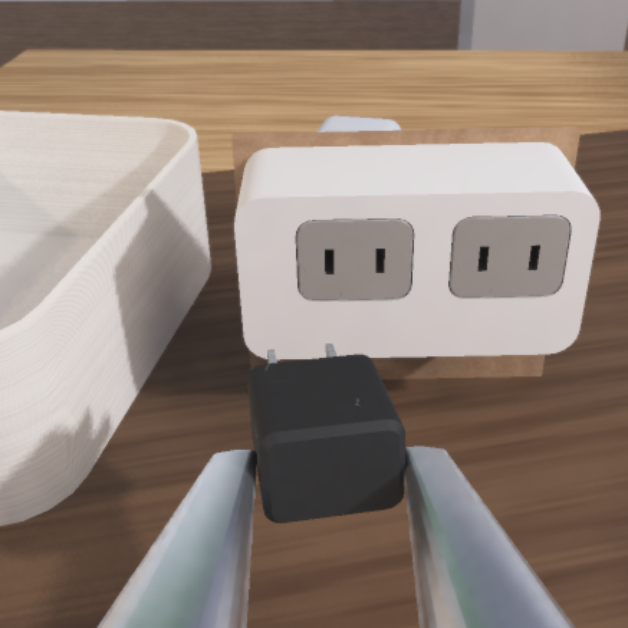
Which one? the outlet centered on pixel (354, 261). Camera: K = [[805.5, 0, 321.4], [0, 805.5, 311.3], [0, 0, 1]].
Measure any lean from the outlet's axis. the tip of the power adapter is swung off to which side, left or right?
left
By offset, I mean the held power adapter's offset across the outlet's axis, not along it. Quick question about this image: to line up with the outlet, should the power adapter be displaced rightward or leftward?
It should be displaced rightward.
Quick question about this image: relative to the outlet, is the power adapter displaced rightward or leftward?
It's displaced leftward.
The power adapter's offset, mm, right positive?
-13 mm
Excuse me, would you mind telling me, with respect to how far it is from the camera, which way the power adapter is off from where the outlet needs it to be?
Too far from the camera
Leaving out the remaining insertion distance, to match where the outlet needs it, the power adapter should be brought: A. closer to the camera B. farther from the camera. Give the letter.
A
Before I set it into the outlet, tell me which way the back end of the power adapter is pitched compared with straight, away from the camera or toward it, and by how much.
Toward the camera by 8°
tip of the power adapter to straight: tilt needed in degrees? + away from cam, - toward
-8°
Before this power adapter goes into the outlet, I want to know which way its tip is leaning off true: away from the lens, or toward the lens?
Away from the lens
